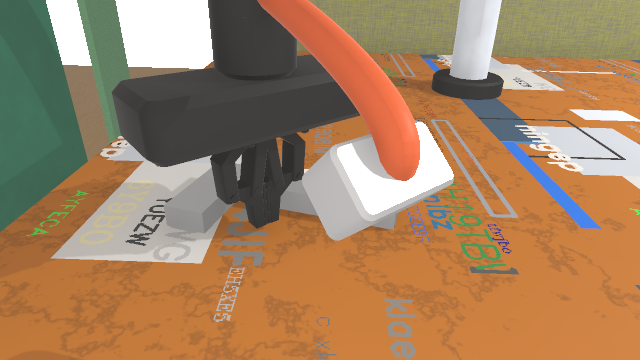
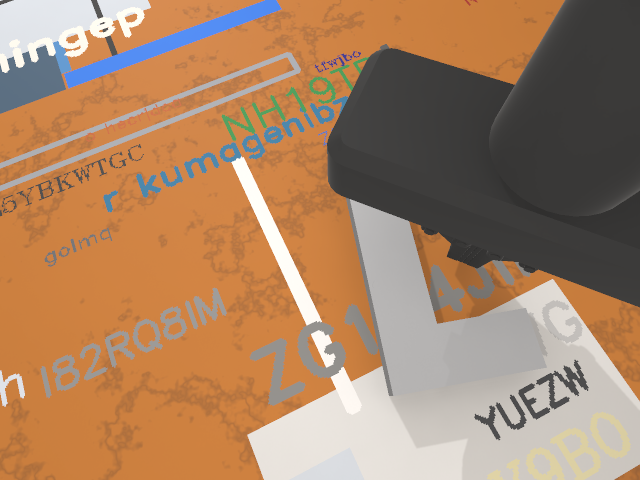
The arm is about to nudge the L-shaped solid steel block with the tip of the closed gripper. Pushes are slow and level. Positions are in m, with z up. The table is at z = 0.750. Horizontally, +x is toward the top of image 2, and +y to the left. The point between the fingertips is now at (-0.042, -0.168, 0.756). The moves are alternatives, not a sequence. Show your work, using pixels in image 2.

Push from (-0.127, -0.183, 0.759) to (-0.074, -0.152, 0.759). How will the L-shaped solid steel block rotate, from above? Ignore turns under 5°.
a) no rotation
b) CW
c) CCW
Center of mass: (407, 270)
Path: (525, 439) to (439, 315)
The line of the push goes through the center of mass.
That leaves almost no lever to turn it.
Answer: a

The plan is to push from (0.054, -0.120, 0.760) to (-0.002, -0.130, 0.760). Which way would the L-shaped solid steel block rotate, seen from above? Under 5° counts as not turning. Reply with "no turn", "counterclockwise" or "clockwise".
Center of mass: (407, 270)
Path: (362, 96) to (383, 181)
Looking along the push, its line passes 0.001 m right of the center of mass.
That leaves almost no lever to turn it.
Answer: no turn

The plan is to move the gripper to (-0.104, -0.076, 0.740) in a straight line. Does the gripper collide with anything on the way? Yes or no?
Path of the gripper's tip: (464, 254) to (281, 383)
Height above the table: 0.006 m to -0.010 m
After 0.010 m, a finger hits the L-shaped solid steel block at (418, 257).
Answer: Yes

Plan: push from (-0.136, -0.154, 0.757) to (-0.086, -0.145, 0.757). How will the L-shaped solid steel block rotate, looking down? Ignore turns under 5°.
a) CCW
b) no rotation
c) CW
Center of mass: (407, 270)
Path: (459, 463) to (425, 341)
Looking along the push, its line passes 0.001 m left of the center of mass.
That leaves almost no lever to turn it.
Answer: b

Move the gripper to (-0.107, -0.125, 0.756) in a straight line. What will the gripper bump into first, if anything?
Path of the gripper's tip: (464, 254) to (385, 389)
Height above the table: 0.006 m to 0.006 m
After 0.016 m, a finger hits the L-shaped solid steel block at (422, 274).
Answer: The L-shaped solid steel block
